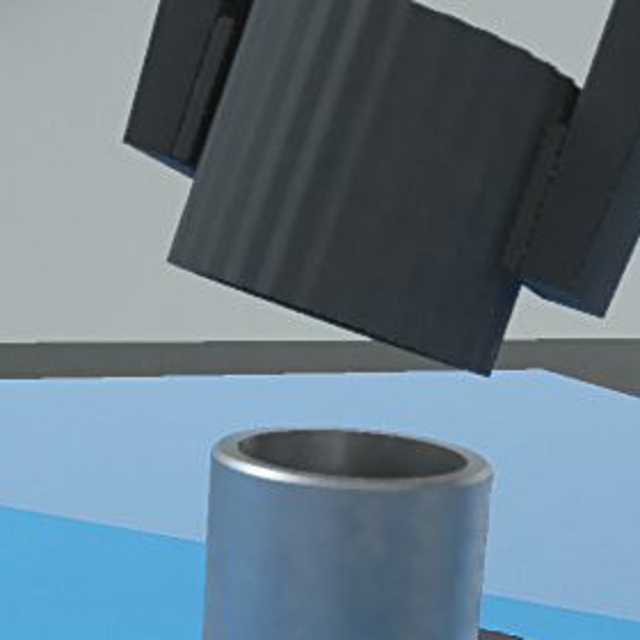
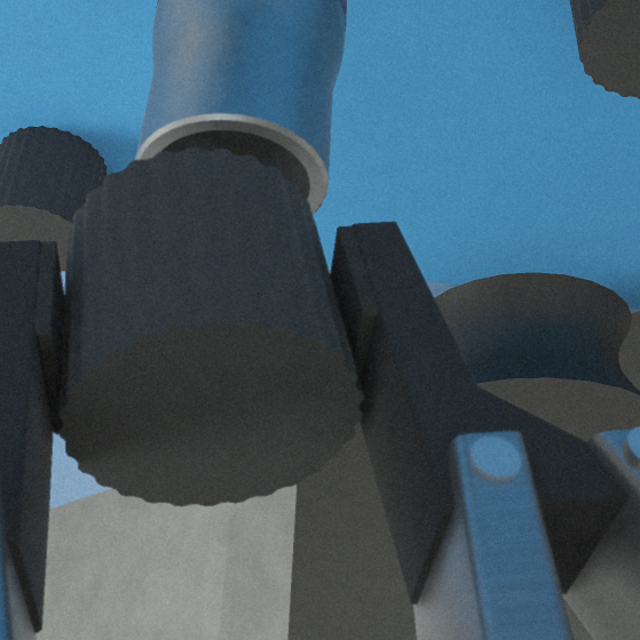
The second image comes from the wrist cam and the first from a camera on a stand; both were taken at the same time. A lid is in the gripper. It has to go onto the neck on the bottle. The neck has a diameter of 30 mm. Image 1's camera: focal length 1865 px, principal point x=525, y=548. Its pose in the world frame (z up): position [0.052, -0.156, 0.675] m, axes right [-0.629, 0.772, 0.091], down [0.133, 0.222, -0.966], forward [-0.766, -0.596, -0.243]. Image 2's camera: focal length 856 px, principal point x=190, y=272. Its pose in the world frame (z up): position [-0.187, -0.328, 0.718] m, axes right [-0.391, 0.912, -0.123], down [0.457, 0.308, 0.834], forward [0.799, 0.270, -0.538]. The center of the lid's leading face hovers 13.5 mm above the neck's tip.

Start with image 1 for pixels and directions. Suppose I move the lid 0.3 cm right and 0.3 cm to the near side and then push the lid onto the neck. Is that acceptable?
Not yet. Swing the lid's rear end 15° left and 9° to the near side, pivoting on its leading end. Then make that move, and guide it straight on.
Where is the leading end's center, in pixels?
x=329, y=320
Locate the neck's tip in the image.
x=353, y=452
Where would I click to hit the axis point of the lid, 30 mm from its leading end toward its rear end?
x=423, y=50
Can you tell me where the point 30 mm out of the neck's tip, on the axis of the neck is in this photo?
x=373, y=167
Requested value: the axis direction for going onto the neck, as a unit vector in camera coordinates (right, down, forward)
[-0.09, 0.97, 0.24]
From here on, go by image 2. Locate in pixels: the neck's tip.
x=229, y=184
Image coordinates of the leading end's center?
x=192, y=249
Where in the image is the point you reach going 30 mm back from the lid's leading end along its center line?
x=211, y=418
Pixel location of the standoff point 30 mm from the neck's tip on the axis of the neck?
x=208, y=357
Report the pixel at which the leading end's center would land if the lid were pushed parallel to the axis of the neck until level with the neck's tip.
x=203, y=177
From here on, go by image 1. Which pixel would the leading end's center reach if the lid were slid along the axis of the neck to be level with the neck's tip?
x=321, y=445
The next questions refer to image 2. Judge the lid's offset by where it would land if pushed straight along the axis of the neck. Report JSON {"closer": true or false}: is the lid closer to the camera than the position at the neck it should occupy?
{"closer": true}
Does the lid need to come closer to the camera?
No.
